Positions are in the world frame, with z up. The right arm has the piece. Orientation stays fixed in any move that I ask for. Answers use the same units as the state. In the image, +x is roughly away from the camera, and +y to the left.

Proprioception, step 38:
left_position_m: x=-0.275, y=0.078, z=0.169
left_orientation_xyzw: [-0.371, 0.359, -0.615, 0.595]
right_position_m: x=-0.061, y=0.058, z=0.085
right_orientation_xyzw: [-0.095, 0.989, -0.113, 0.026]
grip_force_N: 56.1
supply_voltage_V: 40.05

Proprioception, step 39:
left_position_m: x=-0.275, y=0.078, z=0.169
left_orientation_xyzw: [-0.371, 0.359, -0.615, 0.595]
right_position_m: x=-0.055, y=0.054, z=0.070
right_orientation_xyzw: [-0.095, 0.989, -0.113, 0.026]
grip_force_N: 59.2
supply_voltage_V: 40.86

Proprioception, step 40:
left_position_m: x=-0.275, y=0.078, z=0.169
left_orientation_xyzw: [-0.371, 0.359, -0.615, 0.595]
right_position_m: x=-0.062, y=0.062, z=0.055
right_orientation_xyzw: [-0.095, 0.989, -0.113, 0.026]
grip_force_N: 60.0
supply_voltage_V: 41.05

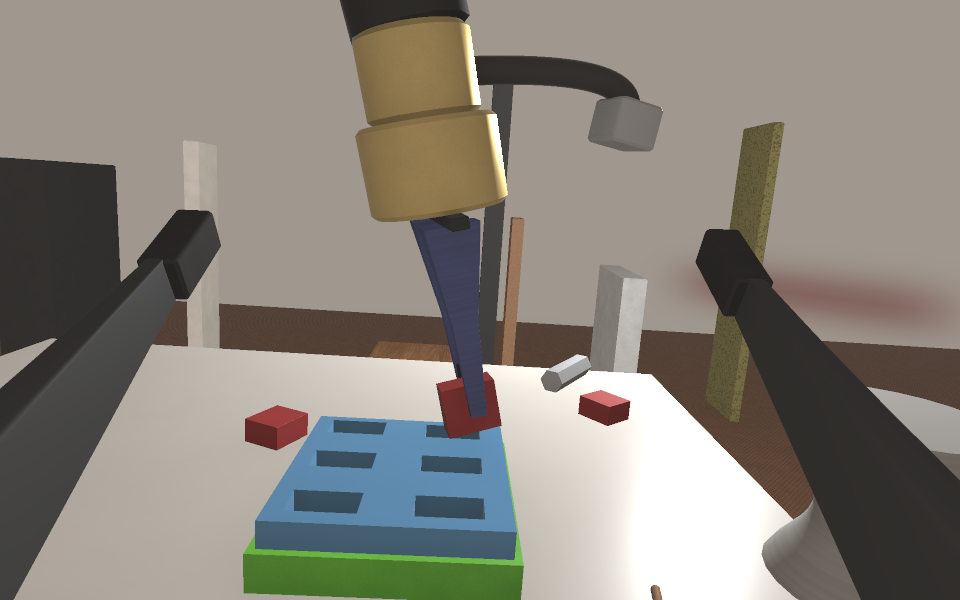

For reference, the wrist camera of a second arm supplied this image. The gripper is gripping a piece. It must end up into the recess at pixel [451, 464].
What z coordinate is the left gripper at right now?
0.169
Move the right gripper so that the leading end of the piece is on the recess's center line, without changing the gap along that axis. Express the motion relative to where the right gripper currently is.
x=-0.024, y=0.012, z=0.000
